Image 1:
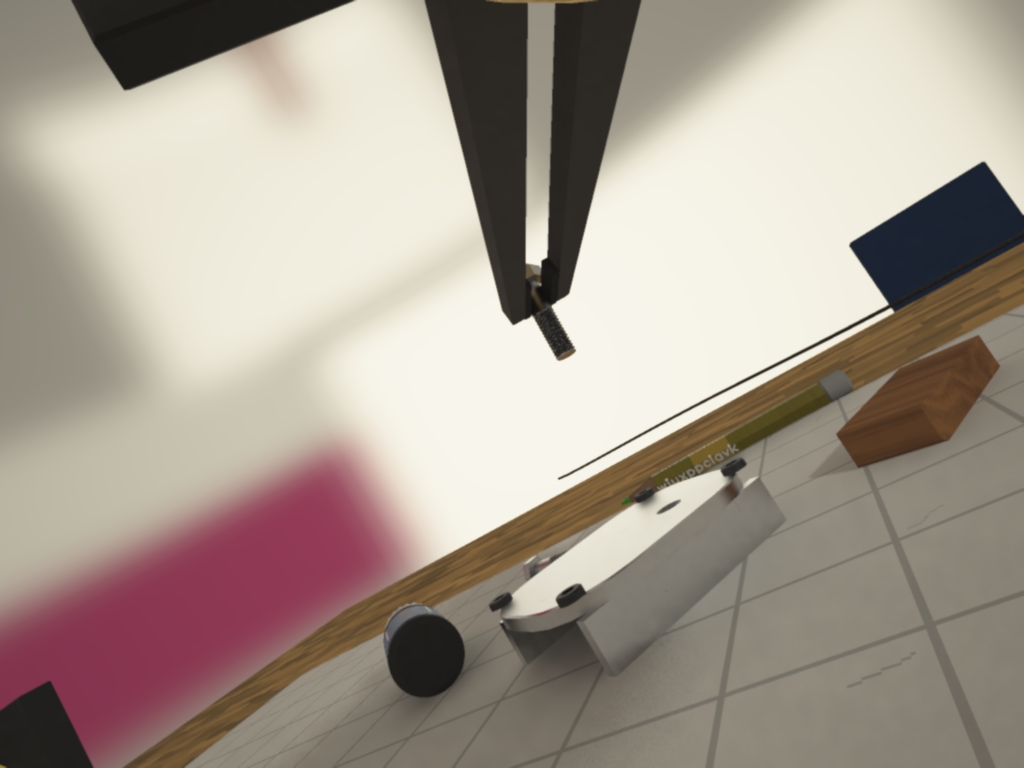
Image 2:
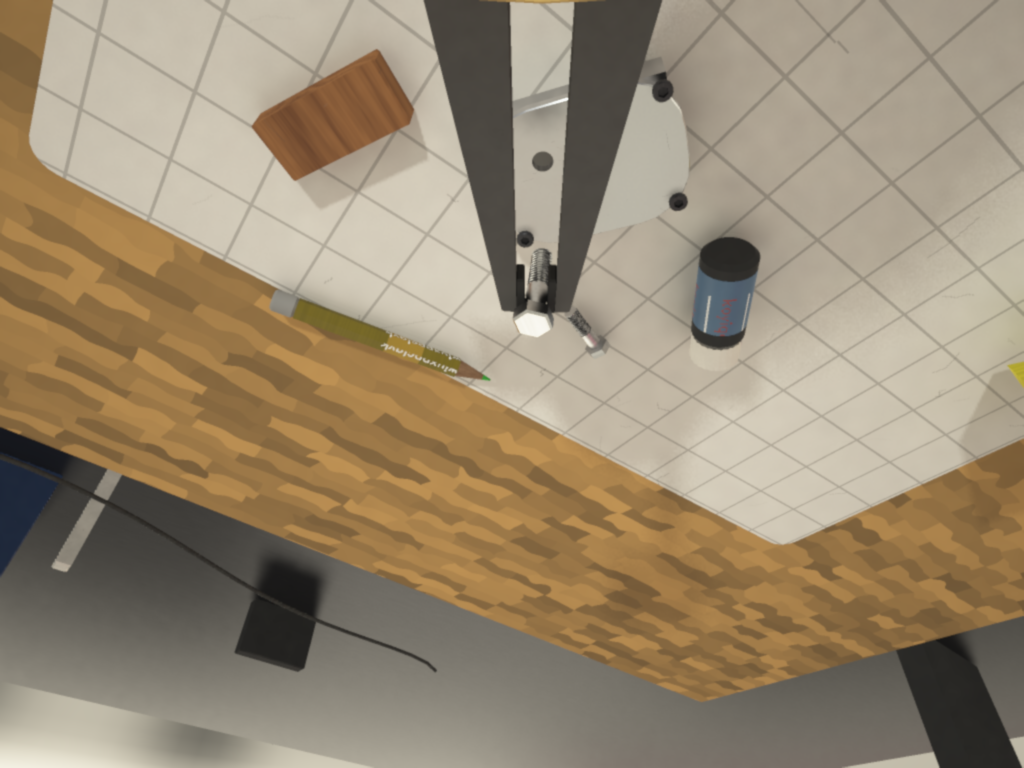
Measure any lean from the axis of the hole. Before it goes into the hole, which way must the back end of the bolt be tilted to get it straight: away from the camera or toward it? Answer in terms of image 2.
The back end must be tilted 8° toward the camera.
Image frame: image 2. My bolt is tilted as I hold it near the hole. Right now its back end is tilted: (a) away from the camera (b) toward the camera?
a
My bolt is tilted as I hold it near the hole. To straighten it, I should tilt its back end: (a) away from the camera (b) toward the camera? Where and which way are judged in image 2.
b
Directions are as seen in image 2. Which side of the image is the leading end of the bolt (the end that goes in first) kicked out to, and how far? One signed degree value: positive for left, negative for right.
-5°
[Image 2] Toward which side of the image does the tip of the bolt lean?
Right
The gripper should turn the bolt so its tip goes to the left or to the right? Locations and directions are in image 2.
So the tip goes to the left.
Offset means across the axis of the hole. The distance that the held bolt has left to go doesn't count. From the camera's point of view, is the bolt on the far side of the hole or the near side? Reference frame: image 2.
The far side
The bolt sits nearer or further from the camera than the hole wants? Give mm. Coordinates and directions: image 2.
Further, 4.6 mm.
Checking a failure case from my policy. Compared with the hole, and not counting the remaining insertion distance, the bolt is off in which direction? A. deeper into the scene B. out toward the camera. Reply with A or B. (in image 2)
A
